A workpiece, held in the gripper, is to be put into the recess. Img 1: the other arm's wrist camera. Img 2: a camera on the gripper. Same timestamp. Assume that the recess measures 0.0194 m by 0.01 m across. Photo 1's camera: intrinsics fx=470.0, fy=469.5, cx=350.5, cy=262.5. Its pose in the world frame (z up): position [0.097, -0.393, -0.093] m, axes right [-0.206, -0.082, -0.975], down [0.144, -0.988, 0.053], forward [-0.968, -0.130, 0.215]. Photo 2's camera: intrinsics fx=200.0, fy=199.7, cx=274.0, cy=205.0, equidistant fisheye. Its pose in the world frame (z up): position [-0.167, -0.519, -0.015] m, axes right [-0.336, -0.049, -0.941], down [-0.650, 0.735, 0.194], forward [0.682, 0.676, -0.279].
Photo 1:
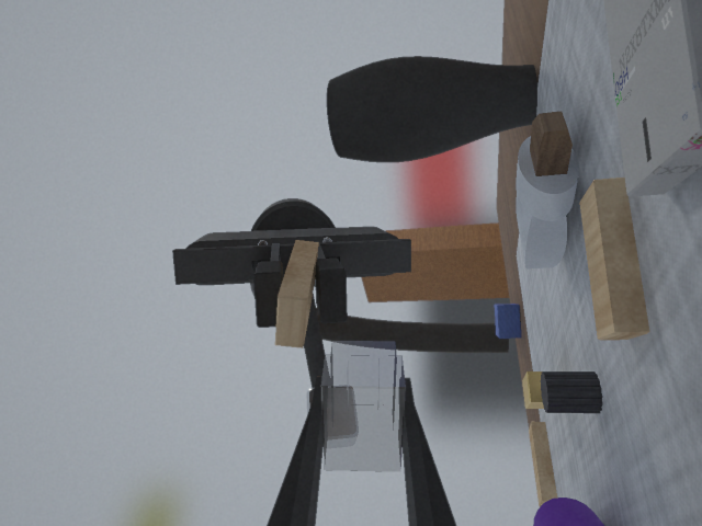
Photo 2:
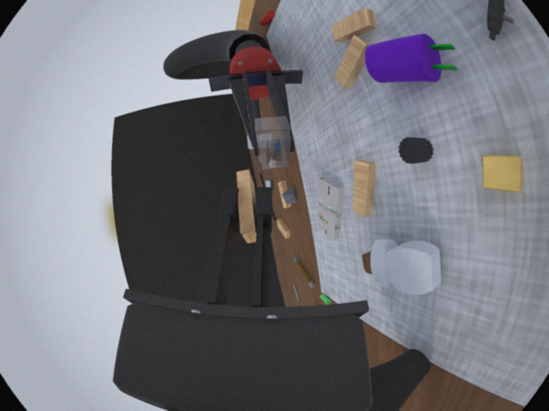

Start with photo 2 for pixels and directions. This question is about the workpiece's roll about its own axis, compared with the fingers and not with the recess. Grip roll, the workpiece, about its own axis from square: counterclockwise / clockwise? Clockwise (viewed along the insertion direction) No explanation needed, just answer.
Counterclockwise
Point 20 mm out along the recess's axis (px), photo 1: (363, 342)
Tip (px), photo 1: (290, 323)
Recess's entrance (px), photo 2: (275, 154)
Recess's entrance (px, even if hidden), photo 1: (363, 377)

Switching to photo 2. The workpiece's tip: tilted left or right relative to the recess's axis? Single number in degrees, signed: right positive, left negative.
1
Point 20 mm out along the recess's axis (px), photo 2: (280, 176)
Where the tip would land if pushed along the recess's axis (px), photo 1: (289, 326)

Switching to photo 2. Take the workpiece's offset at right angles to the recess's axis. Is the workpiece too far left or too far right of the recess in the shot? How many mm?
Left, 24.6 mm

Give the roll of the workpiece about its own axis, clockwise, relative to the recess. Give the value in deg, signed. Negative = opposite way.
-7

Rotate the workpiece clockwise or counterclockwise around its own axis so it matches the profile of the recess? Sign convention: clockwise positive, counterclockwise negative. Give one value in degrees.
7
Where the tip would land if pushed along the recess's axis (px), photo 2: (245, 176)

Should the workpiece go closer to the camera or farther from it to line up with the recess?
Closer

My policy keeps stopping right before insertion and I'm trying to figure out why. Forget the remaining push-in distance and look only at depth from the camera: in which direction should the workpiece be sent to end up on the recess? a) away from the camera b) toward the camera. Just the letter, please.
b
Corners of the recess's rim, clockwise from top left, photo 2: (268, 145), (283, 144), (282, 163), (268, 164)
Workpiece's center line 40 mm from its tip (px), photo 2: (249, 224)
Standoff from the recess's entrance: 0.16 cm
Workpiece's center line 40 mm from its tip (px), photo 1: (303, 271)
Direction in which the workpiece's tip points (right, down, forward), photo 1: [-0.01, 0.40, -0.92]

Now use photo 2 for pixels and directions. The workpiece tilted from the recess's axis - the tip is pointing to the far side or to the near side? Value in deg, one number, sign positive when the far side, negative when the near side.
2

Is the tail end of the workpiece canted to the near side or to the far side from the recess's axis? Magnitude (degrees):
Near side, 2 deg
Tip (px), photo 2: (245, 177)

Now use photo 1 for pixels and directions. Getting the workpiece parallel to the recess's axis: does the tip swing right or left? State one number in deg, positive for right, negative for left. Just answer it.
-1
